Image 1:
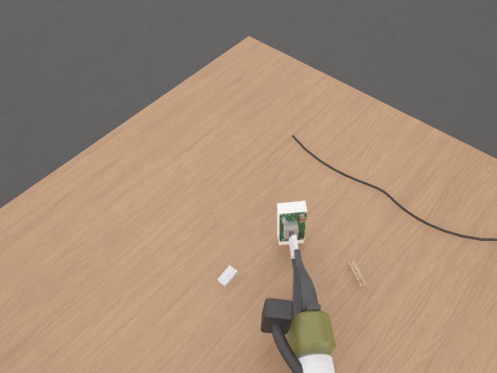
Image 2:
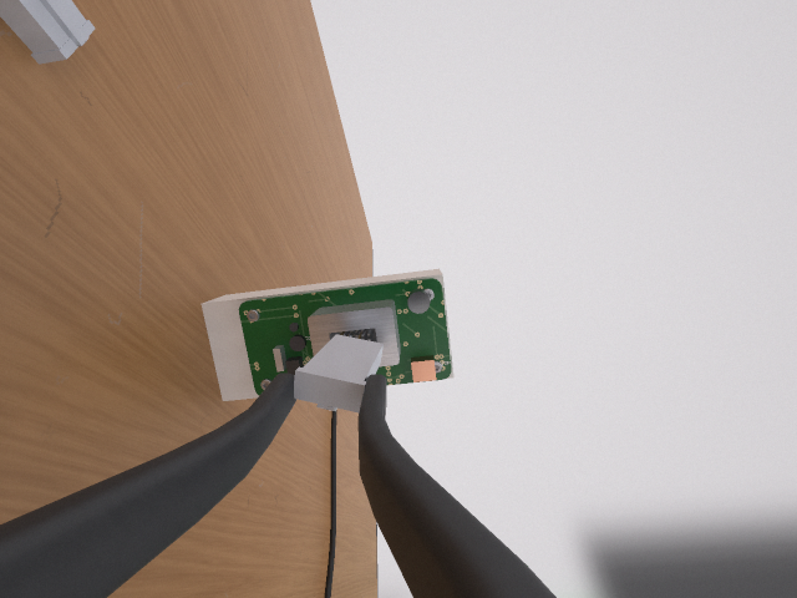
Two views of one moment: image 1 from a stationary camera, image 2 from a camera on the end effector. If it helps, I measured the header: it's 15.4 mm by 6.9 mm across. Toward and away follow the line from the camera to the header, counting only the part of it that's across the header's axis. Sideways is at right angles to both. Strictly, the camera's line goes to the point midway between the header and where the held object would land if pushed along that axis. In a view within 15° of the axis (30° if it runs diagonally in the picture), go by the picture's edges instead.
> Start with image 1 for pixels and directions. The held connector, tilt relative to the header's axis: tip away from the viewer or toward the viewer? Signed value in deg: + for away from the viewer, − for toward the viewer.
-5
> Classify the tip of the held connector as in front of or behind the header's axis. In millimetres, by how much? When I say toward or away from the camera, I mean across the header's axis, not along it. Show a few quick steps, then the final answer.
Image 1: tip at (292, 237), header at (291, 233)
Image 2: tip at (358, 348), header at (353, 340)
Let g be the gap along the axis, d the offset away from image 1's camera, and s the offset to the right in image 1
s ≈ 0.7 mm
In image 1 it looks 5.0 mm out along the axis: 0.87 g + 0.49 d = 5.0
In image 2 it looks 2.5 mm across the axis (right is positive): -0.75 d + 0.66 s = 2.5
Solving: g = 7.3 mm, d = -2.7 mm
=> in front, 2.7 mm
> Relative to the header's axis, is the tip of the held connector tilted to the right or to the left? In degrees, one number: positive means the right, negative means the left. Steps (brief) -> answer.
Tip at (292, 237)
10 mm back along its center line: (293, 243)
If it were straight, that would be at (293, 243)
The difference has a component of 0.1 px to the left
At about 0.72 px/mm, that's 0.1 / 0.72 = 0.1 mm
Its back end leans asin(0.1 / 10) = 1° that way, so its tip points to the right
=> +1
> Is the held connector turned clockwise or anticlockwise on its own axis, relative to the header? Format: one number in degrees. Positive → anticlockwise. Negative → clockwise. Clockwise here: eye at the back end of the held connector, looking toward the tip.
-16
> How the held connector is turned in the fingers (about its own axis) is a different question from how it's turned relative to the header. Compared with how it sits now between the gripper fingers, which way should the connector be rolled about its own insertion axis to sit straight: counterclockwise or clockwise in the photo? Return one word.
counterclockwise
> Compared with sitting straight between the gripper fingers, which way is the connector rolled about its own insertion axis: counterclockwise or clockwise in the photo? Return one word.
clockwise
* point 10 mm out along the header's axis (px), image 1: (292, 240)
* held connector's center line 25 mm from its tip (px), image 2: (333, 384)
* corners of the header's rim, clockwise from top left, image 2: (328, 333), (375, 328), (378, 348), (332, 353)
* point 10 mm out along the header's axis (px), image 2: (347, 351)
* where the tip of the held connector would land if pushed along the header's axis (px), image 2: (361, 340)
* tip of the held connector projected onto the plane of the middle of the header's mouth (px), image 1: (291, 232)
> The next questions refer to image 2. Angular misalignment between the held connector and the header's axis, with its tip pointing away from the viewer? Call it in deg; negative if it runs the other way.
-3
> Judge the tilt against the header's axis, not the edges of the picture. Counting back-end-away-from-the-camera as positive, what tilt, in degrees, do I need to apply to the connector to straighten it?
-3 degrees
